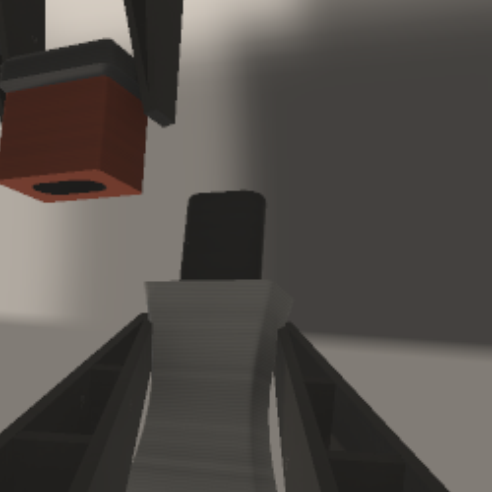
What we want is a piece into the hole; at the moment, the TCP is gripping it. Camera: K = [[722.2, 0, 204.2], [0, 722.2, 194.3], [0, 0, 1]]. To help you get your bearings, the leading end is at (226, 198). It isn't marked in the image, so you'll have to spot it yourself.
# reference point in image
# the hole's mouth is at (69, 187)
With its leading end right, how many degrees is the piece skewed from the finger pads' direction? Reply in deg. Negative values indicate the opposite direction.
2
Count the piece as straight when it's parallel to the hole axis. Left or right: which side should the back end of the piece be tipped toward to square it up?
Right
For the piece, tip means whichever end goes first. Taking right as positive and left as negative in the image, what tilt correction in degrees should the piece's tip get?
-3°
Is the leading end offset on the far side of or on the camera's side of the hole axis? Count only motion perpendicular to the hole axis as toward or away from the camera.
Camera's side
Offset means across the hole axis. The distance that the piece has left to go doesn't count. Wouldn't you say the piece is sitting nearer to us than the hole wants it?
Yes
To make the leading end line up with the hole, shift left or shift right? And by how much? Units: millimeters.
Left, 27.2 mm
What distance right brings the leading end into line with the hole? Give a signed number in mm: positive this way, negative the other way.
-27.2
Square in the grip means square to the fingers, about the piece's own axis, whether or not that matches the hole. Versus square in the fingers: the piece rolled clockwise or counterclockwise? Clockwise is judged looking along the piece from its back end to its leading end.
Counterclockwise
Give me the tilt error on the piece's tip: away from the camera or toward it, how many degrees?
Away from the camera, 5°
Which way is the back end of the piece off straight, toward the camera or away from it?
Toward the camera, by 5°.
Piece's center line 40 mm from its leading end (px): (205, 452)
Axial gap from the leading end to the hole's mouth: 3.1 mm
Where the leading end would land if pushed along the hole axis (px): (227, 180)
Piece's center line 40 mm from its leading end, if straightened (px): (216, 453)
